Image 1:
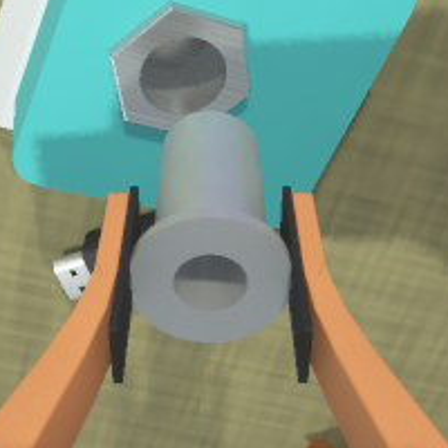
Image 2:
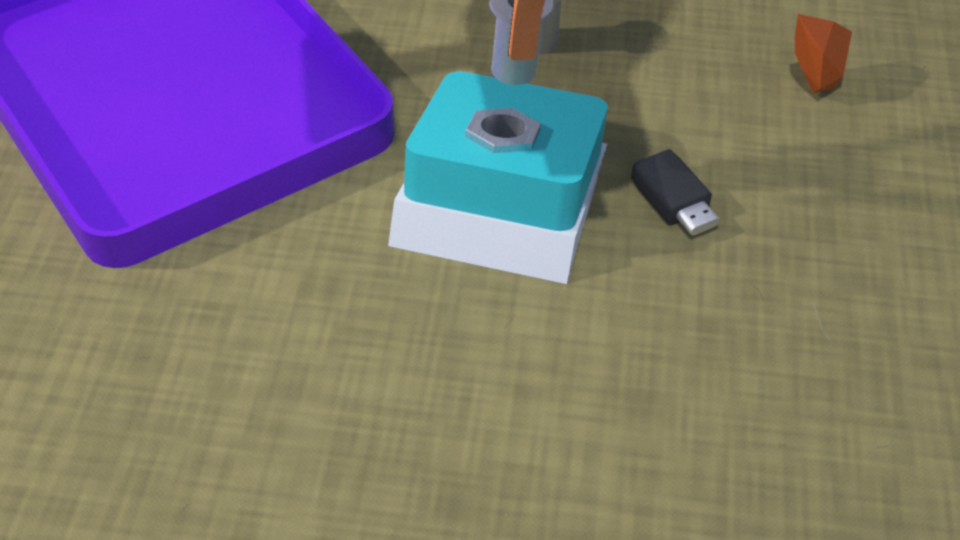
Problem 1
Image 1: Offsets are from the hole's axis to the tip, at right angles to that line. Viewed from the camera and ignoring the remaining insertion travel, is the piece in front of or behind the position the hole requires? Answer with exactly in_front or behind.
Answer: behind

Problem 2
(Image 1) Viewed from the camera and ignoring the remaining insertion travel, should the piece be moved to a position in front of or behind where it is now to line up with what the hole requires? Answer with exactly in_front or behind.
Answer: in_front

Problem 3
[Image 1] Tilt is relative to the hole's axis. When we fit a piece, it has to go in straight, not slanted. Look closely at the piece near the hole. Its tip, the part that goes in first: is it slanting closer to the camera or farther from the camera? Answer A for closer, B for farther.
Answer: B

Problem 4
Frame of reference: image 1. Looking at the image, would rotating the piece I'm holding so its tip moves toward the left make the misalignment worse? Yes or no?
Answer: No
